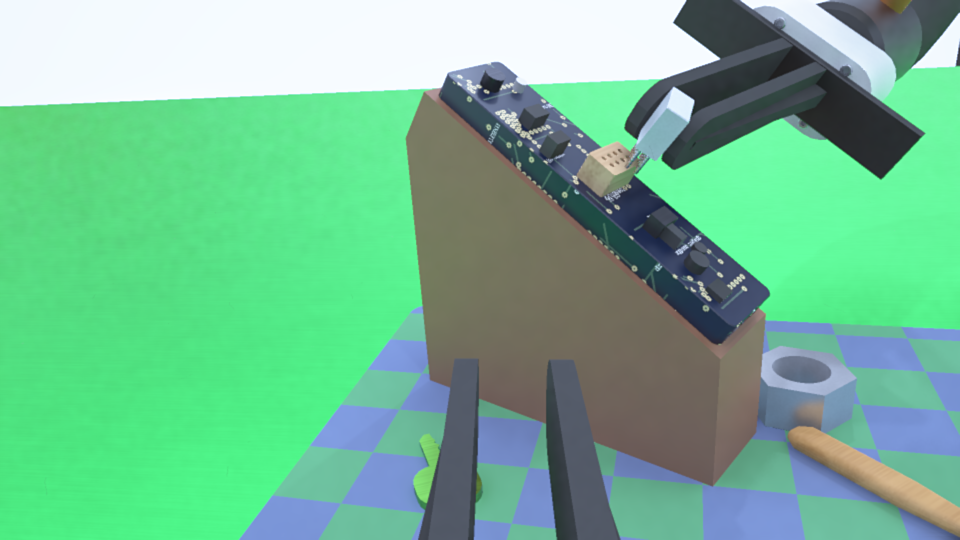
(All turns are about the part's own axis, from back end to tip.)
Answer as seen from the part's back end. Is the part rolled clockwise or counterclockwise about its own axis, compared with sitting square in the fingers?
Counterclockwise
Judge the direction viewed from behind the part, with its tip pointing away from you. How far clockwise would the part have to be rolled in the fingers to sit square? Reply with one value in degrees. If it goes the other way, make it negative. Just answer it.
24
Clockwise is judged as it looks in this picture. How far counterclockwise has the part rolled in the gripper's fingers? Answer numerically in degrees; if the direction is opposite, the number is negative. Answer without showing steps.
24
